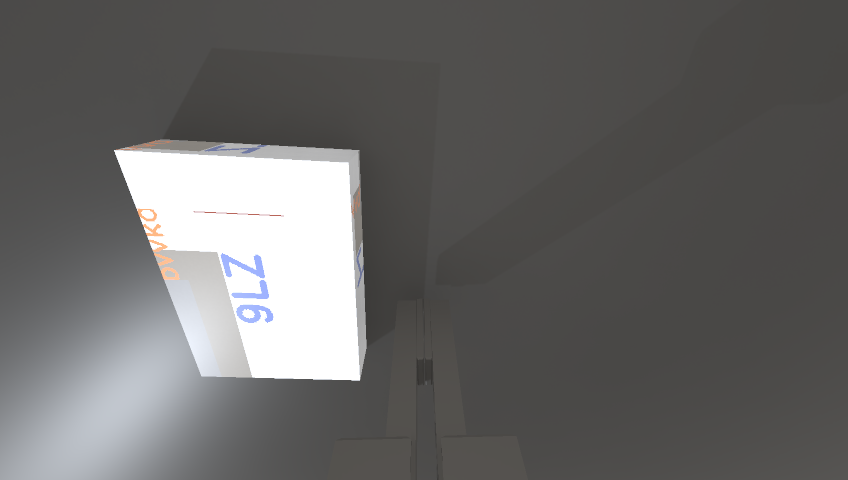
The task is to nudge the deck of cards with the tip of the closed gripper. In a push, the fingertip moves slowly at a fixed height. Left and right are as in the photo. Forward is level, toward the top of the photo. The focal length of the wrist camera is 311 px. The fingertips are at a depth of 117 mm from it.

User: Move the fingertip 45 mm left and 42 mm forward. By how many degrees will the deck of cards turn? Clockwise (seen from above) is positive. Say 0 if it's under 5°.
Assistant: -32
